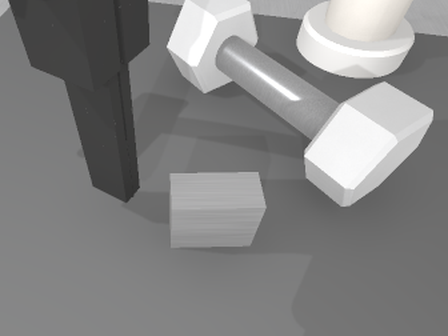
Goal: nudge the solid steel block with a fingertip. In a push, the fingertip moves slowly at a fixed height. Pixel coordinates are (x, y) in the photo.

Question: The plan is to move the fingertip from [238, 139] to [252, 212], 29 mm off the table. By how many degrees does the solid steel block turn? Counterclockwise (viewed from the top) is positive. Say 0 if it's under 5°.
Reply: -53
